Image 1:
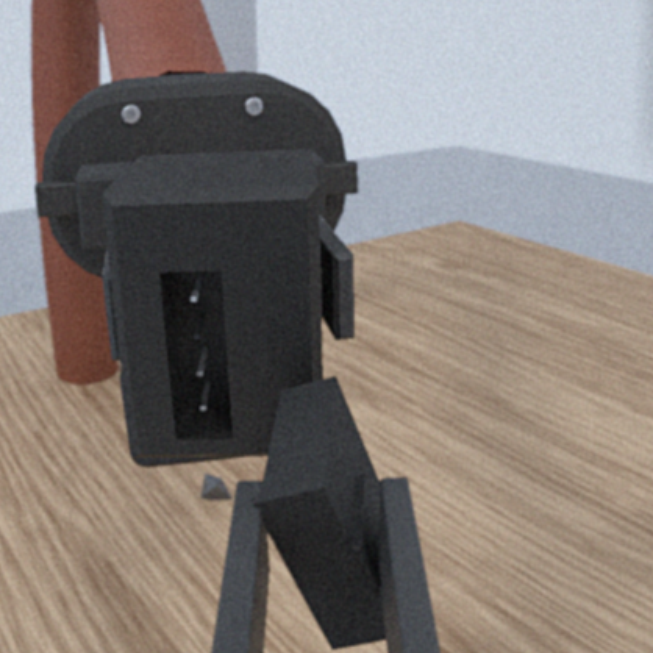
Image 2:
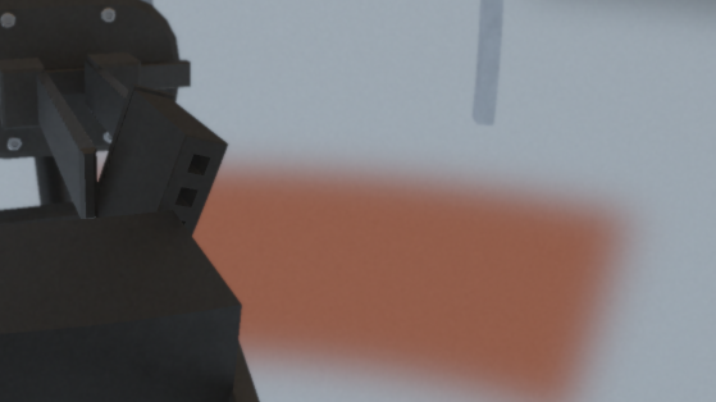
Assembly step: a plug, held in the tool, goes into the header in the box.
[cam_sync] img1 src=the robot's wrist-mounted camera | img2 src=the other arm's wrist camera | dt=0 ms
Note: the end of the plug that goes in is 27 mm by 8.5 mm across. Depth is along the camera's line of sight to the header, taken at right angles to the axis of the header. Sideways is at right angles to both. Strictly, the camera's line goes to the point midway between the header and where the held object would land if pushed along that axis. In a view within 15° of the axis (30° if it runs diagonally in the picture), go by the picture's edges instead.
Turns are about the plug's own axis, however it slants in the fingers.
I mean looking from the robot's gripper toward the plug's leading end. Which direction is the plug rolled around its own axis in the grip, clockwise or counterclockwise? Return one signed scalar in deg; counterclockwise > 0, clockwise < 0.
19

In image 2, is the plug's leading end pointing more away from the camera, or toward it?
Toward
